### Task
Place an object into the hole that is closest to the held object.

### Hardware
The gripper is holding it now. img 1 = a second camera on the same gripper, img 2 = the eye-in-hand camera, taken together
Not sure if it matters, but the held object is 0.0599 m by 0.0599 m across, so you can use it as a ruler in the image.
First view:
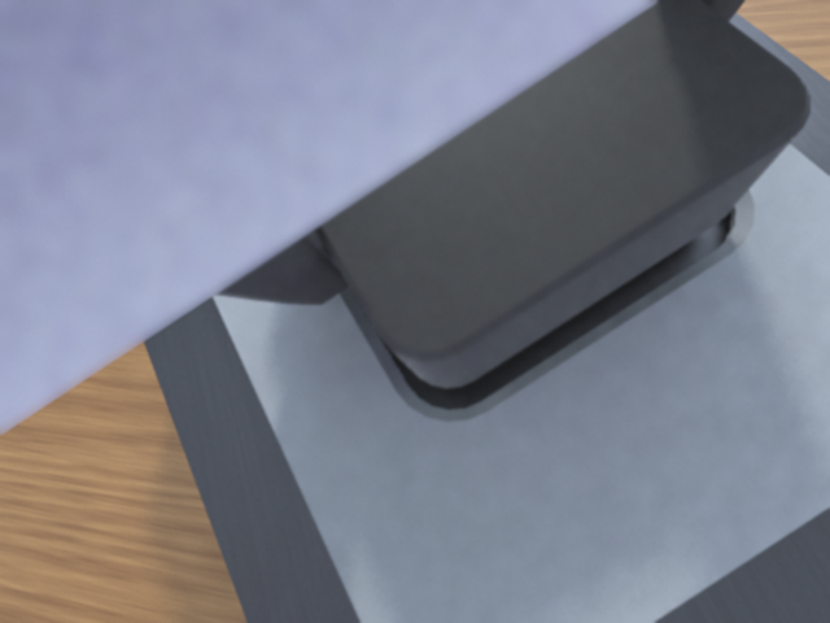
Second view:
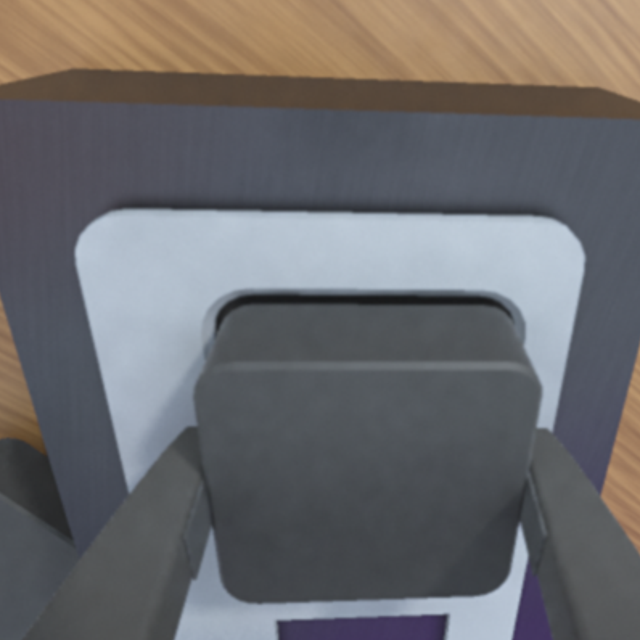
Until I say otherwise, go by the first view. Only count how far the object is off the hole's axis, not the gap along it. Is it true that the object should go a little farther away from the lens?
No
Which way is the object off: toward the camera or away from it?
Away from the camera, 1.3 mm.
